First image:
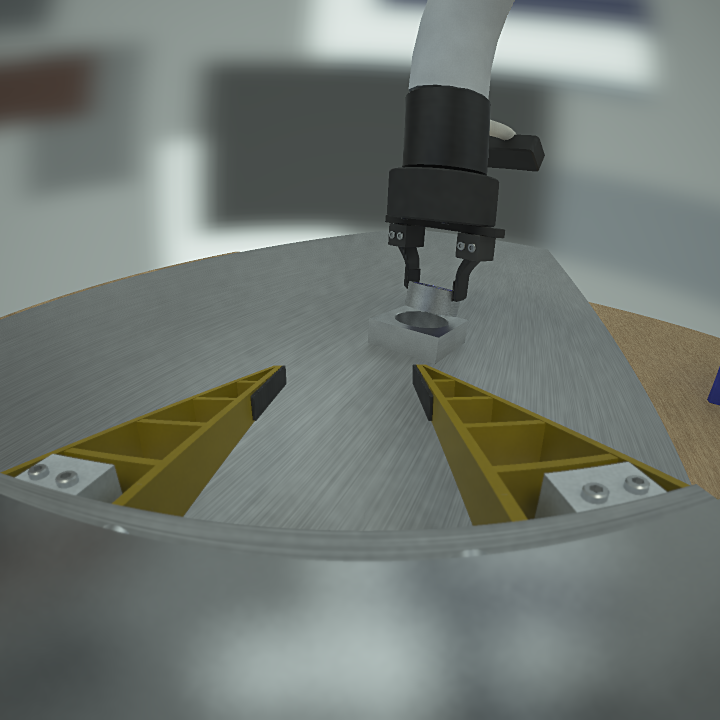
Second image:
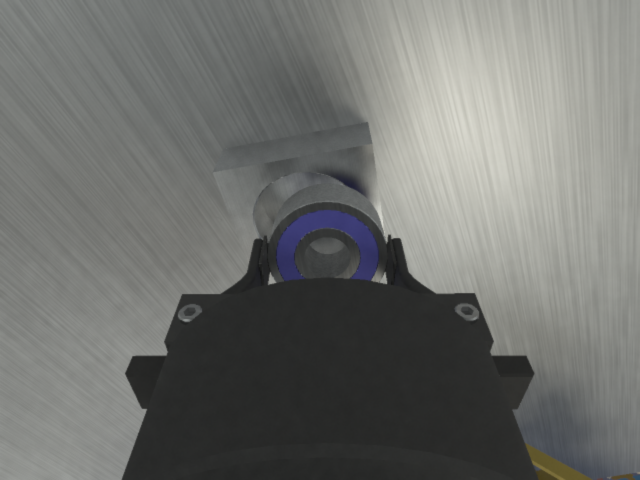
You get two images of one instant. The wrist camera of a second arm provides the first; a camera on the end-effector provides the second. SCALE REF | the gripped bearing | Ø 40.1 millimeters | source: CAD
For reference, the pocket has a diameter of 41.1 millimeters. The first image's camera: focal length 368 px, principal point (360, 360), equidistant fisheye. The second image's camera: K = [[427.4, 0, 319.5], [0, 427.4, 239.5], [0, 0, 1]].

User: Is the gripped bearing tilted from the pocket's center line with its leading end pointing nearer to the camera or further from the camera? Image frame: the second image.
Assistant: further
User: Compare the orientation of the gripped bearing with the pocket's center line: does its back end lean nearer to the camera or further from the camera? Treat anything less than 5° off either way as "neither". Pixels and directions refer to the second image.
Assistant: nearer
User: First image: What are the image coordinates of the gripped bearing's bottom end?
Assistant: (430, 309)
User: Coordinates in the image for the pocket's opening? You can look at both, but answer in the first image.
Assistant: (421, 318)
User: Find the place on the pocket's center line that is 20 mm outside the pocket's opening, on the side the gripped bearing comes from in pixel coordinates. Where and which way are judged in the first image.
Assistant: (424, 293)
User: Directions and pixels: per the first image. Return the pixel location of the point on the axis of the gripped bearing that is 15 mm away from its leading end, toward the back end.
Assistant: (435, 290)
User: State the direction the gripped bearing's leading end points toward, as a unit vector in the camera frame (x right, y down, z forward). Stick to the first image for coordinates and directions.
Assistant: [-0.19, 0.95, 0.27]
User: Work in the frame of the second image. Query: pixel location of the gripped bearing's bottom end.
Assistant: (327, 235)
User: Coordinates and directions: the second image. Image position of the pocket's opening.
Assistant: (307, 220)
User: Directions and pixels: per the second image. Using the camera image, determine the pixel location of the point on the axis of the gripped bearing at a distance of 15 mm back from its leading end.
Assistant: (327, 254)
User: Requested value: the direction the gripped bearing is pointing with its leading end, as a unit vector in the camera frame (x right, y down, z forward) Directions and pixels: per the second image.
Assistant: [0.02, -0.43, 0.90]
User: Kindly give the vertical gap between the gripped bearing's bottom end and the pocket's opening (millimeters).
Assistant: 9.2 mm
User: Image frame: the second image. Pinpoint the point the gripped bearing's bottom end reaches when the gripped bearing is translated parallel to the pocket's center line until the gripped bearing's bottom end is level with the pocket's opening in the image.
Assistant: (327, 221)
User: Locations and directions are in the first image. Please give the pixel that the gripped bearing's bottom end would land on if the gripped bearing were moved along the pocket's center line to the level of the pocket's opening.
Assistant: (429, 321)
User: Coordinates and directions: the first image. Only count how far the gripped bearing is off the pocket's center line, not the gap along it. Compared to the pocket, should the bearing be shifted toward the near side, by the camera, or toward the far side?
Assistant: Toward the far side, 4.7 mm.
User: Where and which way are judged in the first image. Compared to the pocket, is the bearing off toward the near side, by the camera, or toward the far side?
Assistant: Toward the near side, 4.7 mm.
